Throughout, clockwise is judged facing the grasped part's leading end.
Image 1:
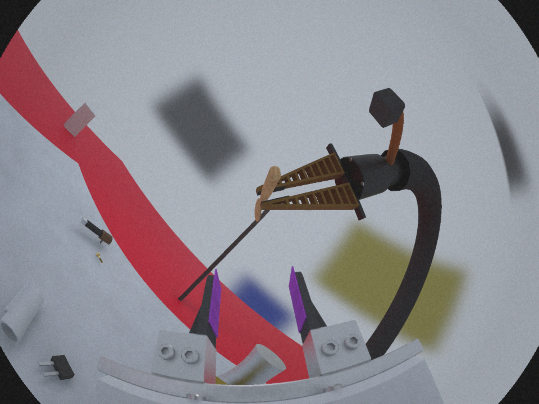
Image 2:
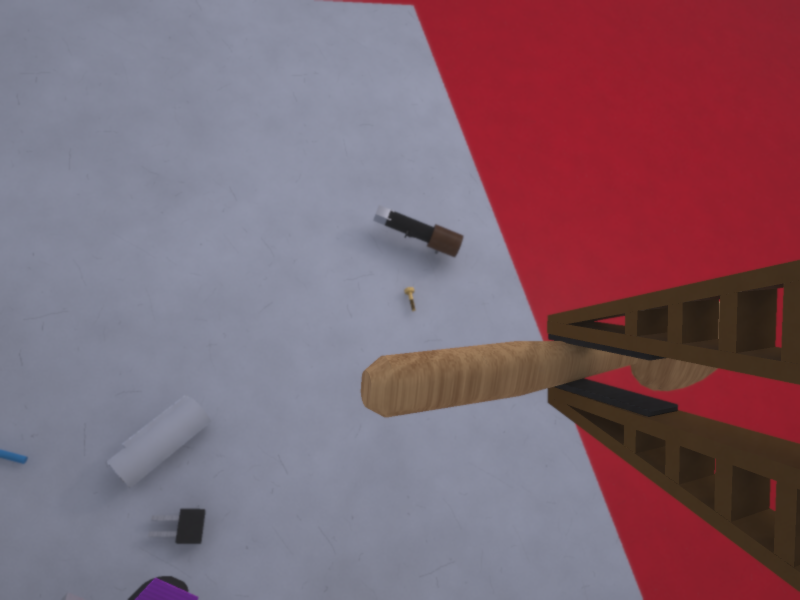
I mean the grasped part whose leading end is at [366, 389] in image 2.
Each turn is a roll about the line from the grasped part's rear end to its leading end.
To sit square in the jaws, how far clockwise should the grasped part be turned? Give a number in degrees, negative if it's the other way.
-15
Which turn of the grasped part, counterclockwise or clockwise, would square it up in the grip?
Counterclockwise
